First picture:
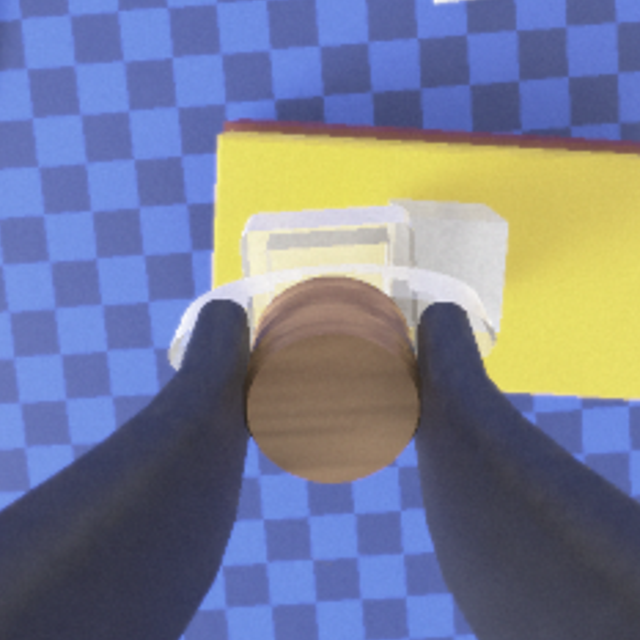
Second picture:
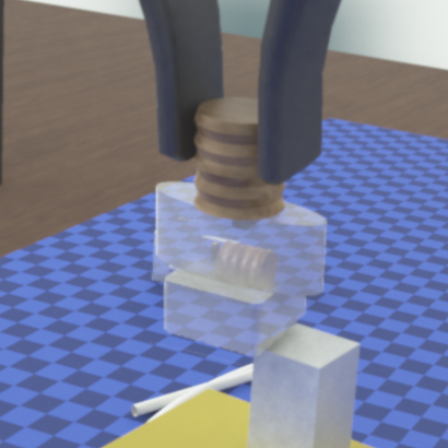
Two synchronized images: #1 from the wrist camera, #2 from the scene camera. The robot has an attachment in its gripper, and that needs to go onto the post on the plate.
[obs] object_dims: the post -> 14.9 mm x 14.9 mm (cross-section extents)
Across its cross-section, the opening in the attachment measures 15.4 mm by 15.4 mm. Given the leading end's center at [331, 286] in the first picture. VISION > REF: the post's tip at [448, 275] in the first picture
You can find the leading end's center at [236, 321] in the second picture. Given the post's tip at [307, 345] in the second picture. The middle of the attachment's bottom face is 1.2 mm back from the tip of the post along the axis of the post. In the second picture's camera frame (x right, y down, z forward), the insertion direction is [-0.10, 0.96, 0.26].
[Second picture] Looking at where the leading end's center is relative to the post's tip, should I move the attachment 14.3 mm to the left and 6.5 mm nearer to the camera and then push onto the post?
No. That move goes the wrong way. Swing the attachment's rear end 5° further from the camera, pivoting on its leading end. Twist it 7° clockwise, as seen from its rear end. Shift the attachment 14.3 mm to the right and 6.5 mm nearer to the camera. Then guide it straight on.
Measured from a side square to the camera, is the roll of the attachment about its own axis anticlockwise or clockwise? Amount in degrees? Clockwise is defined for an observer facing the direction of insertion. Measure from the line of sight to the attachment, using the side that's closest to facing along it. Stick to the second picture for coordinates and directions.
Clockwise, 29°
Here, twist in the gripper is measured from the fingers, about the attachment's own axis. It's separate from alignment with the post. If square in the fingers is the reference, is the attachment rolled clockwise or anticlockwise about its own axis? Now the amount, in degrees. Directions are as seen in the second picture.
Anticlockwise, 4°
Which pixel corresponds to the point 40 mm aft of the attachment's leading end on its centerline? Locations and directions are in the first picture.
[332, 393]
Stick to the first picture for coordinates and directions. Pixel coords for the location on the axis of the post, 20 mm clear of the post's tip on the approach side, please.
[464, 303]
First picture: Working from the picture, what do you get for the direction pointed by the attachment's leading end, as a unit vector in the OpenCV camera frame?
[0.00, -0.26, 0.97]
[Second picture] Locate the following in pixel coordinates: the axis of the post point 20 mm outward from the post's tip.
[316, 248]
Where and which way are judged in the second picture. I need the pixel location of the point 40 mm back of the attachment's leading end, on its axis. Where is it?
[241, 131]
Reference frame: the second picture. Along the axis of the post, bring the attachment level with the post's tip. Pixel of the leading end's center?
[236, 327]
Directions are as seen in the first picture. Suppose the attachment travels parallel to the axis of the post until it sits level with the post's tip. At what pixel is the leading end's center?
[331, 285]
